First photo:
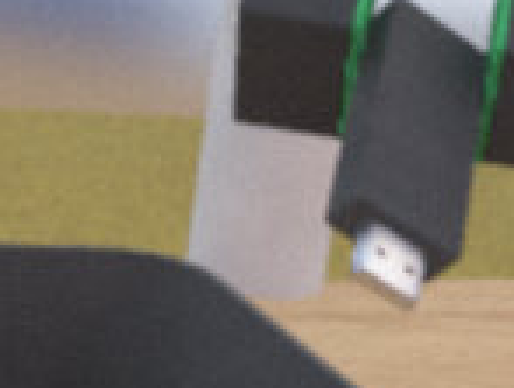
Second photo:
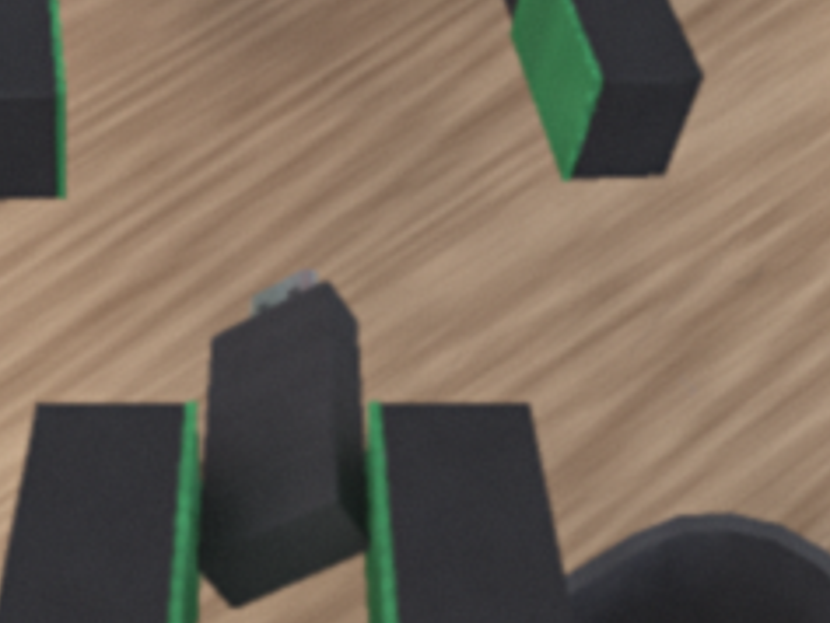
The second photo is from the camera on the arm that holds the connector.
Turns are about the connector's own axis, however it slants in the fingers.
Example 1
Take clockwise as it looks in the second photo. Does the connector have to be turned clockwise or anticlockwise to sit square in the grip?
clockwise

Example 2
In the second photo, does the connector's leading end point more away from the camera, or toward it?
away
